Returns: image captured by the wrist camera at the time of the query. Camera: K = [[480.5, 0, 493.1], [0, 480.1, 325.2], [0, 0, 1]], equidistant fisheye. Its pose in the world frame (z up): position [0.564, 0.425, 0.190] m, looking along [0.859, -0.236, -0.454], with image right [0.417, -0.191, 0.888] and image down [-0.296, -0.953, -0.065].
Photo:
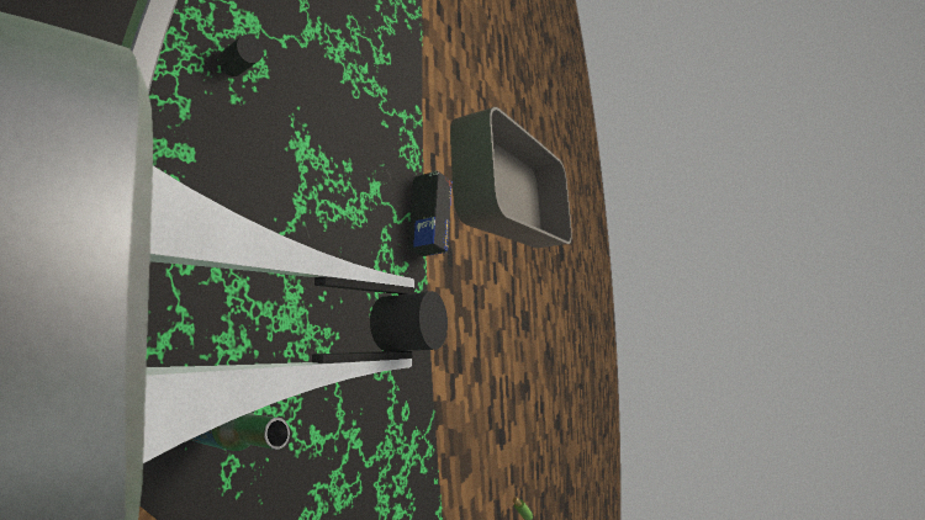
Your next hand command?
Swing the gripped part's tail end 5° towards the camera, pivoting on its leading end. Shift the gripped part 34.2 mm down in the image and 7.5 mm towards the camera. Then guide it straight on.
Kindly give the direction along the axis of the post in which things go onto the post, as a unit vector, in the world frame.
[0.00, 0.00, -1.00]
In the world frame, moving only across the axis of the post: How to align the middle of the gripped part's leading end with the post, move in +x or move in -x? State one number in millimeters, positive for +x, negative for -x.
-20.3
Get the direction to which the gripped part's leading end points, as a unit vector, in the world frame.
[-0.09, 0.03, -1.00]
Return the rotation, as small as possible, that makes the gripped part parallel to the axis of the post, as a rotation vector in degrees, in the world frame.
[-2, -5, 0]
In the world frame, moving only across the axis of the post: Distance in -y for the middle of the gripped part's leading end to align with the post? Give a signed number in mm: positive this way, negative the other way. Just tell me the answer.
+28.5
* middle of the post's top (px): [277, 433]
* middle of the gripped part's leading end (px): [385, 324]
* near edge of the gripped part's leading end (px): [369, 320]
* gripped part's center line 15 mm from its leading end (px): [430, 320]
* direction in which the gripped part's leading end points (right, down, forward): [-0.93, 0.06, 0.37]
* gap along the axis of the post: 41.2 mm
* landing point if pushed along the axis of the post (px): [295, 332]
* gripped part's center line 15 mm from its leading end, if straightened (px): [427, 320]
